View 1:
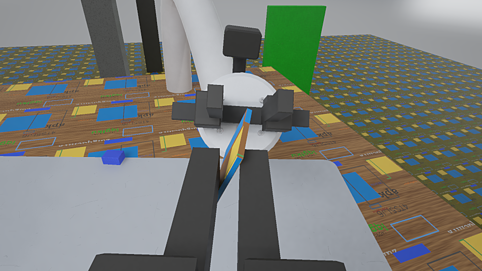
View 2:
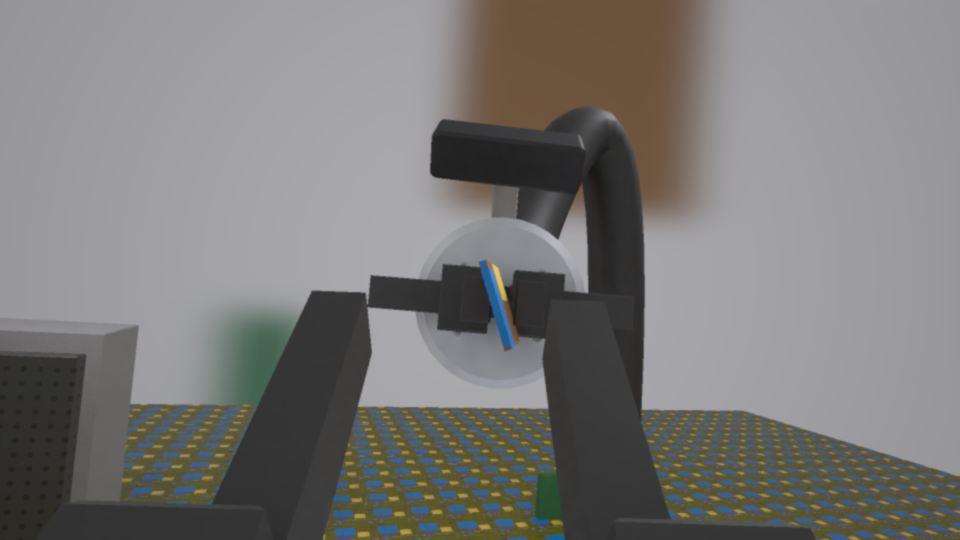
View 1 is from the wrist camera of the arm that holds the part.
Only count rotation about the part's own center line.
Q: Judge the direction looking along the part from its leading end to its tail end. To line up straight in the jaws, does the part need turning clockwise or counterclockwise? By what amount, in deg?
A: Clockwise, 21°

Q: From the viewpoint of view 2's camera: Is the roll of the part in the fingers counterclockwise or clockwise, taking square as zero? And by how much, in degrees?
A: Counterclockwise, 21°

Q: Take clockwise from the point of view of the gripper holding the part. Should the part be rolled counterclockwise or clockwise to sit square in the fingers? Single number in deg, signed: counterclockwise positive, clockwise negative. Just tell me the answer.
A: 21

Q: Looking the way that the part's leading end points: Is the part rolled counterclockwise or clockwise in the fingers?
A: Clockwise

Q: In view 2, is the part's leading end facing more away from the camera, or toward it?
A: Toward
